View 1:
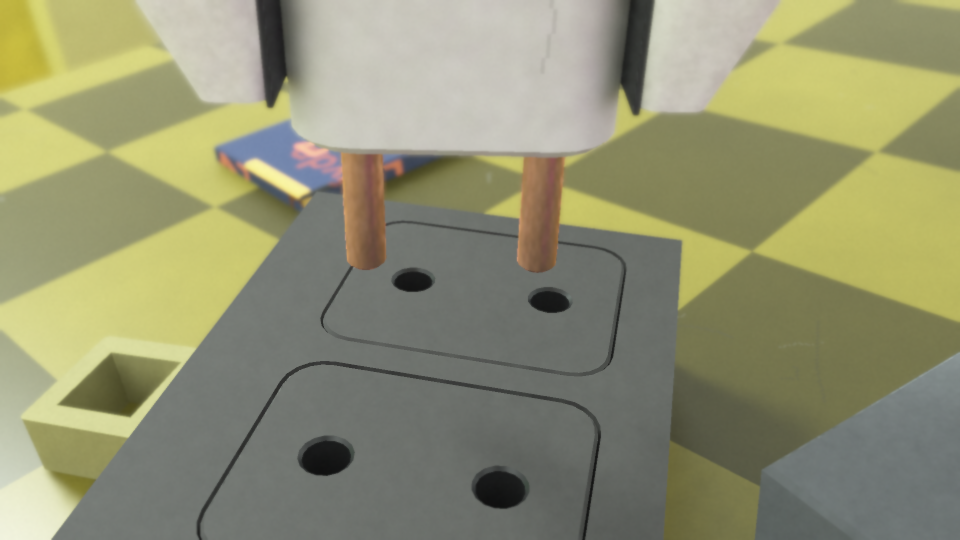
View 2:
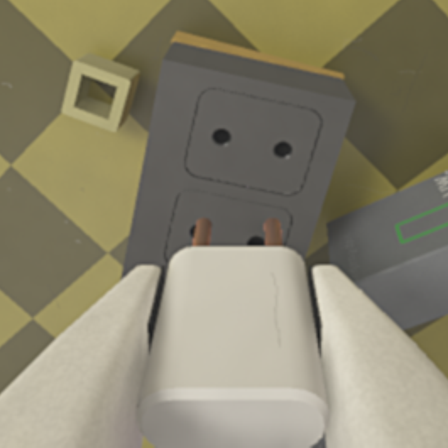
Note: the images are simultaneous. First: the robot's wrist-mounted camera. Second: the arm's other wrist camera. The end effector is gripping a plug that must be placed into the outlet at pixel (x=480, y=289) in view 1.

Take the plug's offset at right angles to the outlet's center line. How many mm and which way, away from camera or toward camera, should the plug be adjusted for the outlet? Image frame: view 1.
16.5 mm away from the camera.
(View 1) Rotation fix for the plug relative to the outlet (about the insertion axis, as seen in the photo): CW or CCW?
CW
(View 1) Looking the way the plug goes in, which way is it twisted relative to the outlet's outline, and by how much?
Counterclockwise, 13°
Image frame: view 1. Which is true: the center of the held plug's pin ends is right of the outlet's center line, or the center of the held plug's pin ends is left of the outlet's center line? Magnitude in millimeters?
3.7 mm left
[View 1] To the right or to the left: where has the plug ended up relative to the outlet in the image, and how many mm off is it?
To the left, 3.7 mm
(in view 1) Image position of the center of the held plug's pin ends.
x=451, y=263
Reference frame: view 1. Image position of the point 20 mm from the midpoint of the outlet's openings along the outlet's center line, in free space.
x=485, y=156
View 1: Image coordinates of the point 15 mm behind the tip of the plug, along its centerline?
x=453, y=141
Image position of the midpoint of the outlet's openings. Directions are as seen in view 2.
x=252, y=143
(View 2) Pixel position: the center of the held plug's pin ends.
x=238, y=223
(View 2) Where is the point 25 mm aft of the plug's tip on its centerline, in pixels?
x=236, y=296
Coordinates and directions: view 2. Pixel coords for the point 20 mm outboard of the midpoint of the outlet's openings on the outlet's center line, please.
x=253, y=182
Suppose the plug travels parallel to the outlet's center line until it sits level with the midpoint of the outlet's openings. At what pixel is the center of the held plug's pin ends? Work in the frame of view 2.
x=239, y=191
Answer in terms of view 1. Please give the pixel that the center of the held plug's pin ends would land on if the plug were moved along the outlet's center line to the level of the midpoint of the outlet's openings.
x=450, y=366
